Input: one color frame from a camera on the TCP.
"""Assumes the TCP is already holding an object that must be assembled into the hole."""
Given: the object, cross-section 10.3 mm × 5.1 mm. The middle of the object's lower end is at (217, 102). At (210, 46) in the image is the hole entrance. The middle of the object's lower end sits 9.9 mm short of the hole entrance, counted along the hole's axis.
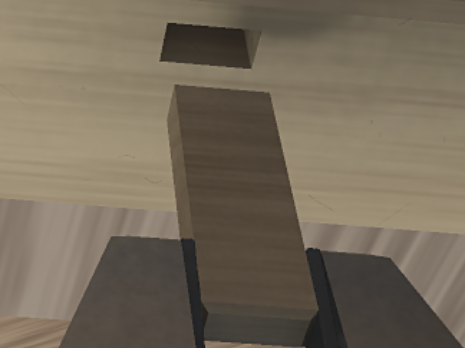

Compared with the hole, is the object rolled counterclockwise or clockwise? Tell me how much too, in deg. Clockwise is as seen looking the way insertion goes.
0°
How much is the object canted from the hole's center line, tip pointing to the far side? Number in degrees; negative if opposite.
0
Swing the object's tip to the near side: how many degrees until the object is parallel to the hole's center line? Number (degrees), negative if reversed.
0
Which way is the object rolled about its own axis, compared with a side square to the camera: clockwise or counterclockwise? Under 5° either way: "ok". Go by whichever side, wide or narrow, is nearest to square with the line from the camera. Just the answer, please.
Clockwise
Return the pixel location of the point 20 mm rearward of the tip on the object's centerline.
(239, 239)
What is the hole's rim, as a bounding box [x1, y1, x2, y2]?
[159, 22, 261, 69]
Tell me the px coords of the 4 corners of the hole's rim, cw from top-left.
(167, 22), (261, 30), (251, 69), (159, 61)
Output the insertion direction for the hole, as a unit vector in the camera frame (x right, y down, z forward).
[0.00, -0.60, 0.80]
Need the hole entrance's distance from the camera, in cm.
13.5 cm
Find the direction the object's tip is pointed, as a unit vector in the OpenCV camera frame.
[0.00, -0.60, 0.80]
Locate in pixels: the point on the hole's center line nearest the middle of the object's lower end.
(219, 101)
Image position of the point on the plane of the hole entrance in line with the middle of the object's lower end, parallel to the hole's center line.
(207, 46)
